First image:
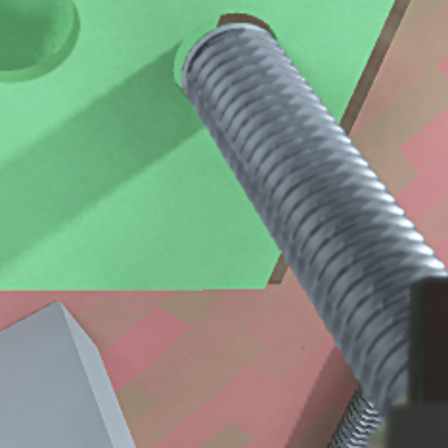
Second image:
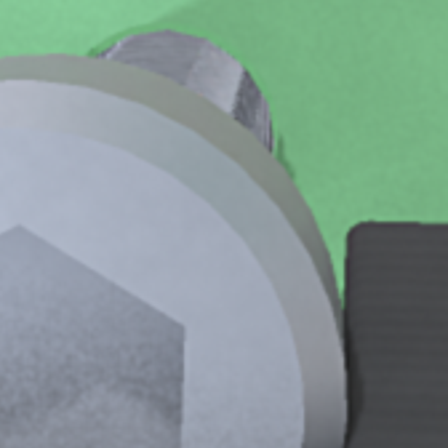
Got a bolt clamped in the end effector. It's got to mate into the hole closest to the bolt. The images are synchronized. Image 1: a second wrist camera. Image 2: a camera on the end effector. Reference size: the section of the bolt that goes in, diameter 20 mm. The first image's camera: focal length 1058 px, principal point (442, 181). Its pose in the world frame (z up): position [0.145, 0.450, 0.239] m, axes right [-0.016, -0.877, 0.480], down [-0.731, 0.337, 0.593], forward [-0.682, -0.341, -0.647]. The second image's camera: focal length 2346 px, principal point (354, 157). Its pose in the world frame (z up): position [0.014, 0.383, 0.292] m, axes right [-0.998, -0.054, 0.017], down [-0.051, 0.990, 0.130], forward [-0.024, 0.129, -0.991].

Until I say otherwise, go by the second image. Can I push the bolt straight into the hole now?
Yes. It's lined up and straight, so push it straight in.
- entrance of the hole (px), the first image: (227, 61)
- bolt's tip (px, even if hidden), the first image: (230, 66)
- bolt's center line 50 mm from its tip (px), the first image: (341, 231)
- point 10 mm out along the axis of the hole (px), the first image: (246, 89)
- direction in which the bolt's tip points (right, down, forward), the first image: [-0.48, -0.59, 0.65]
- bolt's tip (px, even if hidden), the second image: (166, 135)
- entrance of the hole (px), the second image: (165, 134)
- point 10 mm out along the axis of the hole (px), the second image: (158, 147)
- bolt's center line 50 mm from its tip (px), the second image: (119, 221)
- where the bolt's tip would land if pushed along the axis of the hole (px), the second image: (167, 133)
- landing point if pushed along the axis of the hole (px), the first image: (227, 62)
